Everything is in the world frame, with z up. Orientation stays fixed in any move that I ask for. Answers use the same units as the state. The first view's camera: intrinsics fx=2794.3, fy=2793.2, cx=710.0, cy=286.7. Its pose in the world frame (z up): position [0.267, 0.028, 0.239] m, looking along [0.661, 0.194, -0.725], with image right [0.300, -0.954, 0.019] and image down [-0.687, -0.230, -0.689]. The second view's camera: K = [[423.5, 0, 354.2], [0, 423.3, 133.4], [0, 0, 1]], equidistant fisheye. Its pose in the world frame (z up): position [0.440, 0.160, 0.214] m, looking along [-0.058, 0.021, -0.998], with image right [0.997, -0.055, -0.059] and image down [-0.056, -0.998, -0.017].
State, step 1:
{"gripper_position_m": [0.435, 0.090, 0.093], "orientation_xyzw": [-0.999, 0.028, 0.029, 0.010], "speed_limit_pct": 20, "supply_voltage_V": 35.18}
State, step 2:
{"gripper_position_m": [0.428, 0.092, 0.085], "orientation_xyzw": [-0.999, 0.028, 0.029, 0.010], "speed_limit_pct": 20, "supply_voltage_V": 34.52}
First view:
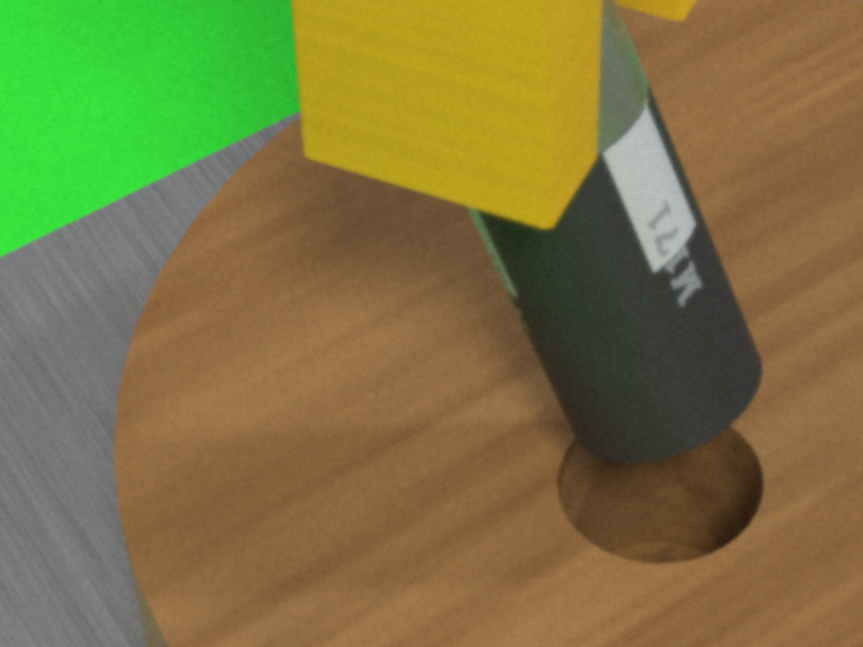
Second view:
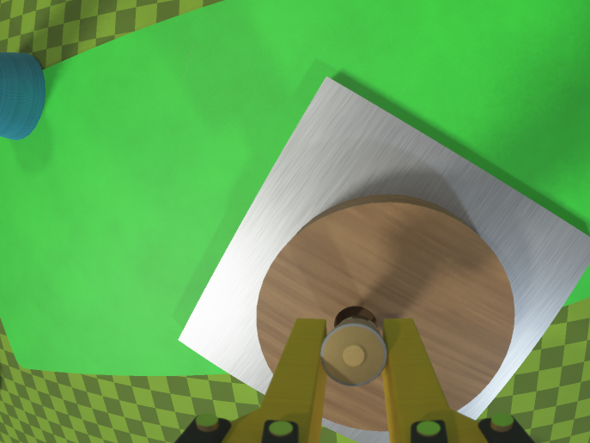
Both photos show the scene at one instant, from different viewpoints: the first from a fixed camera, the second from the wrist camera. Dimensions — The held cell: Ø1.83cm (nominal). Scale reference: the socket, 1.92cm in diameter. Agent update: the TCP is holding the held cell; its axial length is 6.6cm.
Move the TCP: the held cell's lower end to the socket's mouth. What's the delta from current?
[-0.001, 0.000, -0.011]
